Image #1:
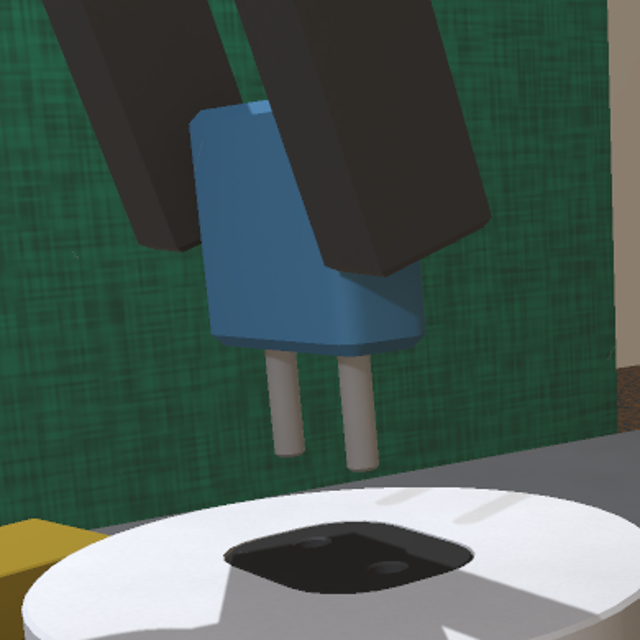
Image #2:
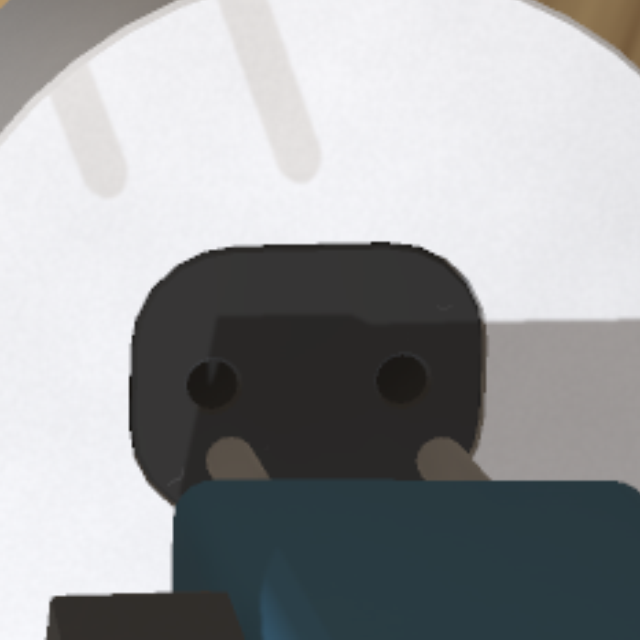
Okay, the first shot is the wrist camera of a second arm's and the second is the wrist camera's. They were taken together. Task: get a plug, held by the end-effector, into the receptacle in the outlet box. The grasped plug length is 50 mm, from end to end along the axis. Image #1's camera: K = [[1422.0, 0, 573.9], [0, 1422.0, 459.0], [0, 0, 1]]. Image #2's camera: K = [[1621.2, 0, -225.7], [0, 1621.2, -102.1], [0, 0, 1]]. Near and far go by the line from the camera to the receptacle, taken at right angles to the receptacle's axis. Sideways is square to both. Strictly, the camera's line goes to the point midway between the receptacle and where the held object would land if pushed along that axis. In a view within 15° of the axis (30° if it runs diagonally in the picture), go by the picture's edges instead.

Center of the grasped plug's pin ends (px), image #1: (325, 461)
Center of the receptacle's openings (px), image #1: (348, 554)
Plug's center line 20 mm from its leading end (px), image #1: (312, 321)
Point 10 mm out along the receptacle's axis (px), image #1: (343, 486)
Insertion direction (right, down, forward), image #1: [0.03, 0.97, 0.22]
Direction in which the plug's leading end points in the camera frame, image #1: [0.06, 0.98, 0.19]
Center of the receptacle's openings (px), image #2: (308, 383)
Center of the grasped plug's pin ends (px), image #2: (333, 457)
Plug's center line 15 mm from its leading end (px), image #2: (394, 542)
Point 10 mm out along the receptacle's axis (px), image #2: (346, 428)
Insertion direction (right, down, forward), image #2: [-0.03, -0.12, 0.99]
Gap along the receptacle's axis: 0.0134 m
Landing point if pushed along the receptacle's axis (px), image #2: (283, 395)
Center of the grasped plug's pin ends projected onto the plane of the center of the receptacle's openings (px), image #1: (332, 552)
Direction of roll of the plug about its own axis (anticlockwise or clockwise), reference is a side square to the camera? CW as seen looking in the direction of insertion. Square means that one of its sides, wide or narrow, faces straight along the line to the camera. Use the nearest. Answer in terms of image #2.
Clockwise
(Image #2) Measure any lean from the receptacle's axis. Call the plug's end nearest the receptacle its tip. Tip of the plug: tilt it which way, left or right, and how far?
2° to the left
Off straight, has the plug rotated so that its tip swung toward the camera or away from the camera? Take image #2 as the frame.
Away from the camera
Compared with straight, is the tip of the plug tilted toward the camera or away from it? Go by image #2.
The tip is tilted 2° away from the camera.
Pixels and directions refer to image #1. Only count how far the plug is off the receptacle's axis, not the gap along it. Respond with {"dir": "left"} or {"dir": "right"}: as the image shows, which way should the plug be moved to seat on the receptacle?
{"dir": "right"}
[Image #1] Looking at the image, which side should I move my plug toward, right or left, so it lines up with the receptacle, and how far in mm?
Right, 2.3 mm
